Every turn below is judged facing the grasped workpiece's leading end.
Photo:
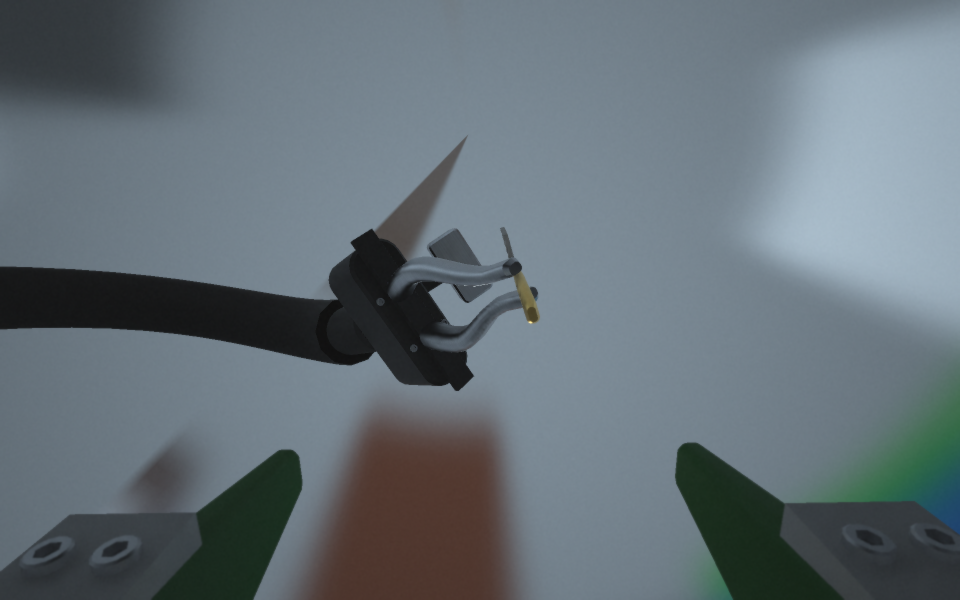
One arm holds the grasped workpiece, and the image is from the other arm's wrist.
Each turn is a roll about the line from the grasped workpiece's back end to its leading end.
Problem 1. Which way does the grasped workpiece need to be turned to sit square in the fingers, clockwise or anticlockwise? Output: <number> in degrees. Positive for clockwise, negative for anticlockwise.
-16
